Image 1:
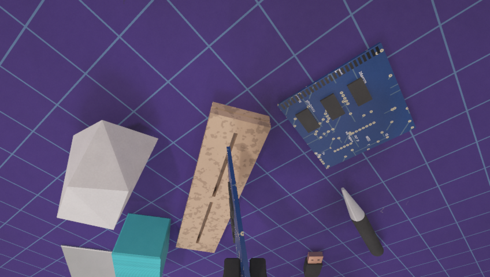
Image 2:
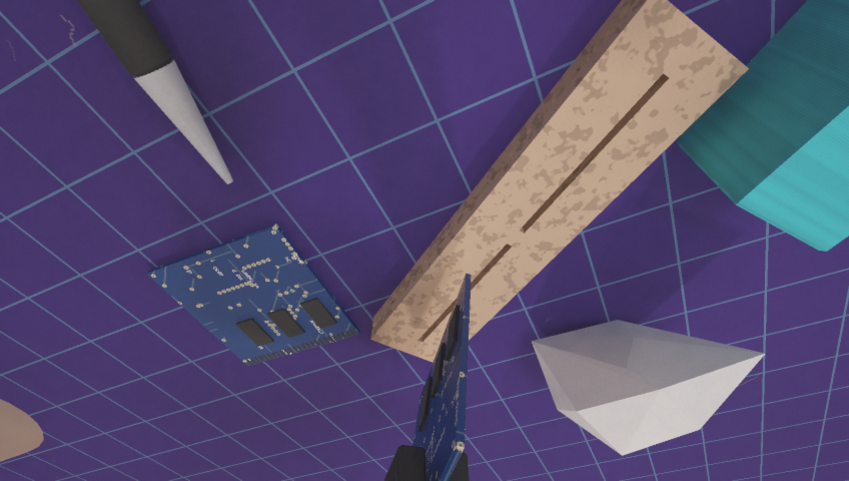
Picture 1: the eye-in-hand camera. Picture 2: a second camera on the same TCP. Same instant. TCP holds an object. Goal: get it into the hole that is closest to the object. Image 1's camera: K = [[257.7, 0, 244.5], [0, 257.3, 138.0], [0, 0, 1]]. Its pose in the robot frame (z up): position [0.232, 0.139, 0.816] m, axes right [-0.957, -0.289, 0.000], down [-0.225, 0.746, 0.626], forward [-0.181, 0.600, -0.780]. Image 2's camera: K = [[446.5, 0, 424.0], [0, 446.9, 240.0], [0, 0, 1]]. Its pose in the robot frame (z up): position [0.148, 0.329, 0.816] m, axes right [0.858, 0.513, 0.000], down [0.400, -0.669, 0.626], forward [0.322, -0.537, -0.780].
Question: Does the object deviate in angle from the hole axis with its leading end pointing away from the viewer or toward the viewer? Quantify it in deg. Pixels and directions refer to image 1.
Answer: toward, 8°
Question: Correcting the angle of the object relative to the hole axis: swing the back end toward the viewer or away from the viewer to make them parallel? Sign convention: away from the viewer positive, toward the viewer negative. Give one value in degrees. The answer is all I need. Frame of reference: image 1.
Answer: -8
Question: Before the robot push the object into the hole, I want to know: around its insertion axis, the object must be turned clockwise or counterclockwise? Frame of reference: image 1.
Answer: Clockwise
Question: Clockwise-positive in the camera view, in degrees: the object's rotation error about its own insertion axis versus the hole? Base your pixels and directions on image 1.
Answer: -17°
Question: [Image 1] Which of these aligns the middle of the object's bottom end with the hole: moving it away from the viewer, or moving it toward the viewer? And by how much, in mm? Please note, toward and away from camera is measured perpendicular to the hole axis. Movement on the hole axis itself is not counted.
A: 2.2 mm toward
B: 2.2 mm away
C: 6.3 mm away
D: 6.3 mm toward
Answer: C
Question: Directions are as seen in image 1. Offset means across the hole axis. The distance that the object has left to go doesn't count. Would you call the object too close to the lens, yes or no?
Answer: Yes
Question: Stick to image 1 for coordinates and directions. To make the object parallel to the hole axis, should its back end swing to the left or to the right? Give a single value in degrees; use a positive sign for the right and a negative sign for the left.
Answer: -10
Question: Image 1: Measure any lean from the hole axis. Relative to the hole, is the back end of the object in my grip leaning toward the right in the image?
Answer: Yes
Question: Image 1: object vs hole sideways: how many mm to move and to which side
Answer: 4.0 mm, left
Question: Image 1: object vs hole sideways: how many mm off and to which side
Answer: 4.0 mm, right
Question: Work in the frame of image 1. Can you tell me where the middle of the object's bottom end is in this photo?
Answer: [230, 179]
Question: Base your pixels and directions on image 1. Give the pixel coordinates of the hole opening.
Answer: [223, 168]
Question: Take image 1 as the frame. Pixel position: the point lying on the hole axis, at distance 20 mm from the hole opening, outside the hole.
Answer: [220, 196]
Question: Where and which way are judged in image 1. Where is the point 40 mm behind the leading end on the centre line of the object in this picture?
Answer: [241, 261]
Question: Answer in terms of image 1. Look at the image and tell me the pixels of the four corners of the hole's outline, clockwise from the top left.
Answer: [233, 133], [237, 133], [215, 196], [211, 196]
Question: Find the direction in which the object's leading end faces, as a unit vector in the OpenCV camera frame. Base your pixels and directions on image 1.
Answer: [-0.15, -0.73, 0.67]
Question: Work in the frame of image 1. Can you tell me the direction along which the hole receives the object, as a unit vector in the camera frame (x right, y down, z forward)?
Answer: [0.00, -0.63, 0.78]
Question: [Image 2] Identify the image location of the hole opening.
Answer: [460, 297]
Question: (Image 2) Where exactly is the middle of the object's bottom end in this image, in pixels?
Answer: [443, 340]
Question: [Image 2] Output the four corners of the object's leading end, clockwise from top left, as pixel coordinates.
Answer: [465, 274], [470, 276], [425, 395], [420, 394]
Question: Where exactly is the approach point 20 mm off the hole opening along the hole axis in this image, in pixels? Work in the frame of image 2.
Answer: [464, 346]
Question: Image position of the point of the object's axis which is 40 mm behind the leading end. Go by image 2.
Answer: [430, 453]
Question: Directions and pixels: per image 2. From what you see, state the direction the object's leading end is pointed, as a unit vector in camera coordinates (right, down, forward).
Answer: [0.11, -0.47, 0.87]
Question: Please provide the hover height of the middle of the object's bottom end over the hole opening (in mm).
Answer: 13.9 mm
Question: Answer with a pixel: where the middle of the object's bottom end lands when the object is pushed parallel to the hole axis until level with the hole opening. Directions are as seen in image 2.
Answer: [442, 307]
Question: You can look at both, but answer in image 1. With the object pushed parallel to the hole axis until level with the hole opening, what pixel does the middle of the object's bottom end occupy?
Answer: [231, 160]
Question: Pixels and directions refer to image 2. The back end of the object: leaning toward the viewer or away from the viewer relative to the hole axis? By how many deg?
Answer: toward, 11°
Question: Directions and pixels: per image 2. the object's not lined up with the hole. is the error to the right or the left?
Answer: to the left
